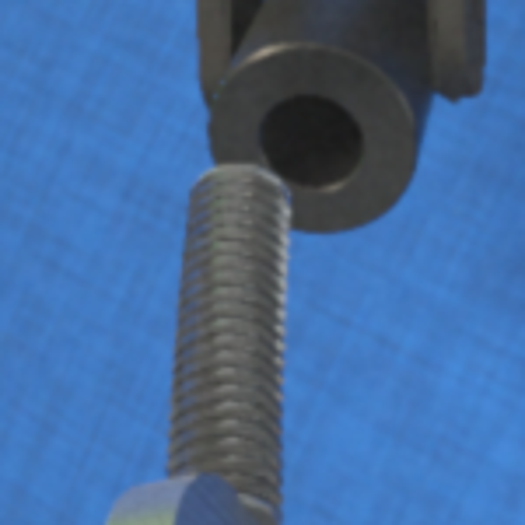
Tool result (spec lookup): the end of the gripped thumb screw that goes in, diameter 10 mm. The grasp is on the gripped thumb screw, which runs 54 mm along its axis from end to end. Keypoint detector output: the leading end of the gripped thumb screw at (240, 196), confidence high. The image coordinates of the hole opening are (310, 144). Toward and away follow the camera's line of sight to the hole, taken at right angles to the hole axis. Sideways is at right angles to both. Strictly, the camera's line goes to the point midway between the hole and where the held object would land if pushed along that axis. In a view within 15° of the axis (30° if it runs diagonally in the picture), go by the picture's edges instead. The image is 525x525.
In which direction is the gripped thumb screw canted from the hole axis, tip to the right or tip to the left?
Left
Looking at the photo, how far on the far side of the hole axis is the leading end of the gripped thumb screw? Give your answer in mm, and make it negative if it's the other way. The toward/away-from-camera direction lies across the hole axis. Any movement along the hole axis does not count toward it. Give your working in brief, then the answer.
Tip at (240, 196), hole at (310, 144)
Gap along the axis ≈ 13.2 mm
Pushed straight in, it lands at (270, 123)
Its miss has a component of 4.1 px nearer to the camera
Scale that way ≈ 8.54 px/mm
Offset = 4.1 / 8.54 = 0.5 mm
So: -0.5
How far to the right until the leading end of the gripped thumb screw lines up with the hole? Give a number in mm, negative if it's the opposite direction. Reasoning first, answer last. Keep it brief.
Tip at (240, 196), hole at (310, 144)
Gap along the axis ≈ 13.2 mm
Pushed straight in, it lands at (270, 123)
Its miss has a component of 44.7 px to the left
Scale that way ≈ 9.7 px/mm
Offset = 44.7 / 9.7 = 4.6 mm
So: 4.6
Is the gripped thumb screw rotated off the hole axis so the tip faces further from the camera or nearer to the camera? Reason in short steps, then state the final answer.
If it were straight, the gripped thumb screw would be seen about 36° from end-on
It's seen about 50° from end-on
Its rear end leans 50 - 36 = 14° further from the camera, so its tip points nearer to the camera
So: Nearer
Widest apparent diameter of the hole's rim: 104 px
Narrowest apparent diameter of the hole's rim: 91 px
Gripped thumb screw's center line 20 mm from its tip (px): (227, 383)
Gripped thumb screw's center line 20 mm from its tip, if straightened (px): (187, 334)
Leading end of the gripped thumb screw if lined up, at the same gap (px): (283, 218)
